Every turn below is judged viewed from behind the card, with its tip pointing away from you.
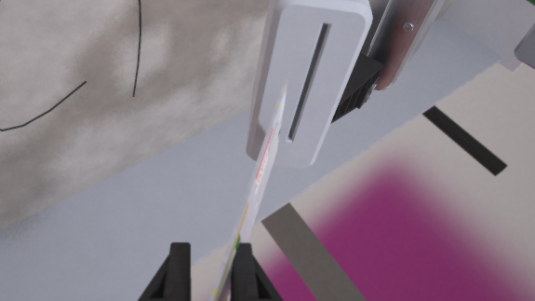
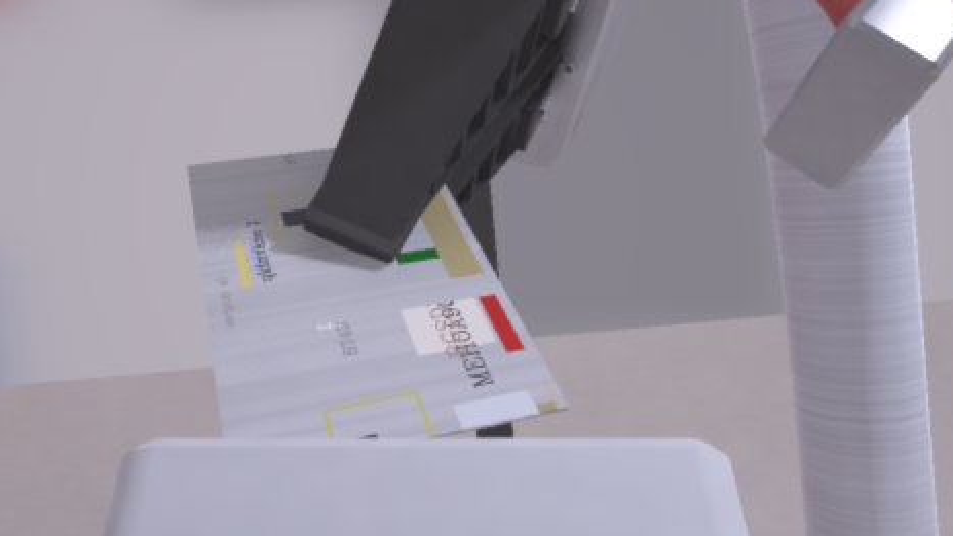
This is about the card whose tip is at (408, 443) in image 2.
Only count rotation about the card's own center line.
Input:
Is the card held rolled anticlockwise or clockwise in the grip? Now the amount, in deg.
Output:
anticlockwise, 5°
